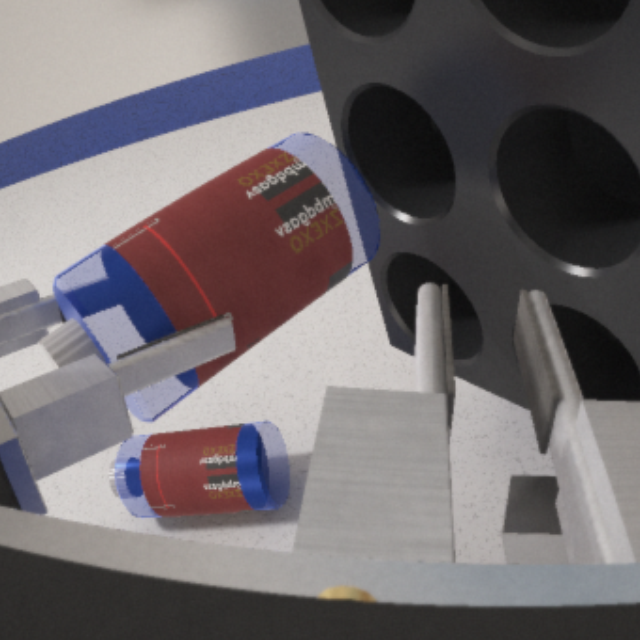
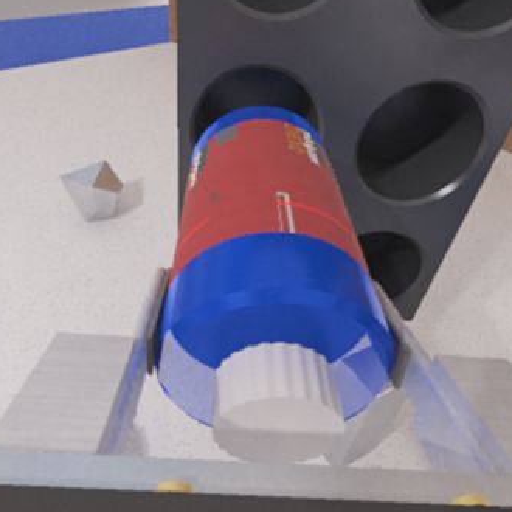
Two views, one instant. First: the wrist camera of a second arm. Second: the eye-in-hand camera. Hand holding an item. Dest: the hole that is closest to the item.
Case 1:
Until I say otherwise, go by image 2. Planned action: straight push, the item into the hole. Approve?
Yes. It's lined up and straight, so push it straight in.
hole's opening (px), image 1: (394, 156)
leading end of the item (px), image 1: (330, 197)
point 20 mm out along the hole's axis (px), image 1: (356, 179)
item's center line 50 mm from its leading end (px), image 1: (214, 273)
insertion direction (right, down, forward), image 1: [0.65, -0.53, 0.54]
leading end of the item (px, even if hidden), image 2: (258, 172)
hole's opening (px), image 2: (256, 136)
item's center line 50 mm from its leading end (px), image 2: (264, 252)
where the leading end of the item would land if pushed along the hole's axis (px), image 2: (256, 137)
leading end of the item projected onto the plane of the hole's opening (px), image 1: (395, 158)
